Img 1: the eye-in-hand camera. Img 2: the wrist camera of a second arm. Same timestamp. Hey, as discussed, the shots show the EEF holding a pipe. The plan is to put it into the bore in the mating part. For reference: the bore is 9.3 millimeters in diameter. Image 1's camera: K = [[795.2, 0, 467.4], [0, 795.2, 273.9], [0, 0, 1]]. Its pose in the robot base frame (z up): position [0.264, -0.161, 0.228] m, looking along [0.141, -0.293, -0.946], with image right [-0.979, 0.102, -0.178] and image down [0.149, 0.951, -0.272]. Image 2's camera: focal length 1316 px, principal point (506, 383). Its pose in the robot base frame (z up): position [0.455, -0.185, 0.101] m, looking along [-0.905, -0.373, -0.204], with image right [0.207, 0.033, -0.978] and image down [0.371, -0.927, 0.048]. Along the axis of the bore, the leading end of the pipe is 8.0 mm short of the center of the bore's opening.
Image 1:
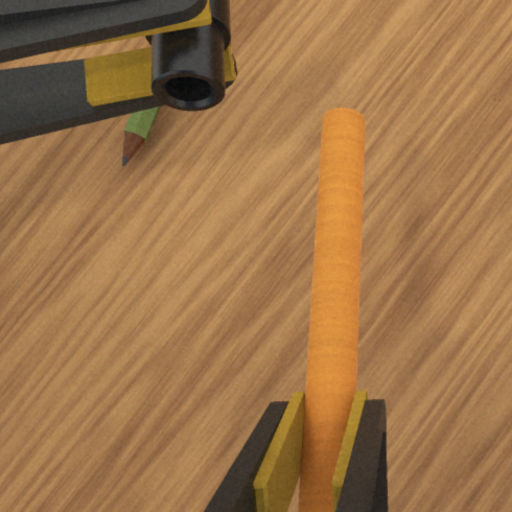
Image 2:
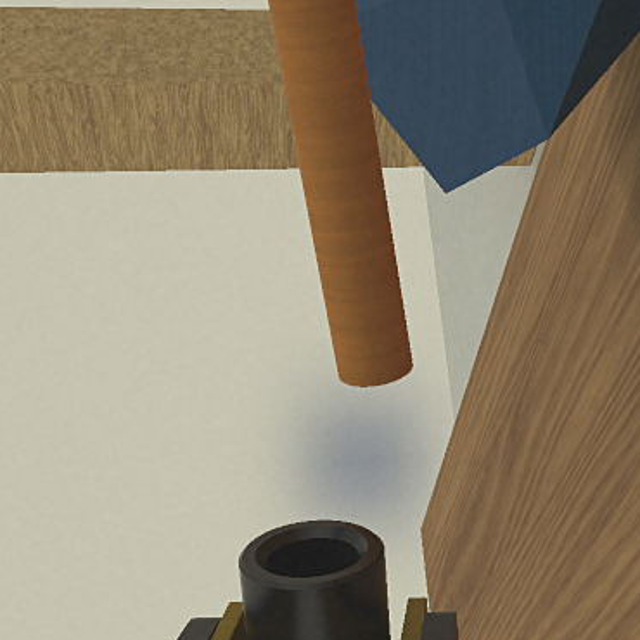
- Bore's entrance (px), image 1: (188, 92)
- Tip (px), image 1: (344, 121)
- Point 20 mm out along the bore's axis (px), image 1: (189, 178)
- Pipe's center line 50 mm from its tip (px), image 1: (333, 344)
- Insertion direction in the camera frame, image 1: [-0.13, -0.93, 0.35]
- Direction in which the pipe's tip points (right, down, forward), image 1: [-0.03, -0.90, 0.43]
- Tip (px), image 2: (375, 369)
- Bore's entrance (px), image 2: (311, 550)
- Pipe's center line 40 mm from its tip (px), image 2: (317, 33)
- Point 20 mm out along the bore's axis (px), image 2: (294, 361)
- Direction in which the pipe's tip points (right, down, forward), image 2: [0.11, 0.89, 0.44]
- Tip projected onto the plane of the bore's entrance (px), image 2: (379, 431)
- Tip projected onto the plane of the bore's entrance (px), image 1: (341, 89)
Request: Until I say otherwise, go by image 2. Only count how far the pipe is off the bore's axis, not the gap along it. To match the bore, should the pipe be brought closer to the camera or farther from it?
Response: Closer
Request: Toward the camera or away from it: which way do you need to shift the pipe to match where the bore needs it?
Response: Toward
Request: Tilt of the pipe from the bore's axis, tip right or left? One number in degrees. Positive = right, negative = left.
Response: 6
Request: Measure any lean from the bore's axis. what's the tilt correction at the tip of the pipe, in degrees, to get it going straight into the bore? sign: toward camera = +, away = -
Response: +5°
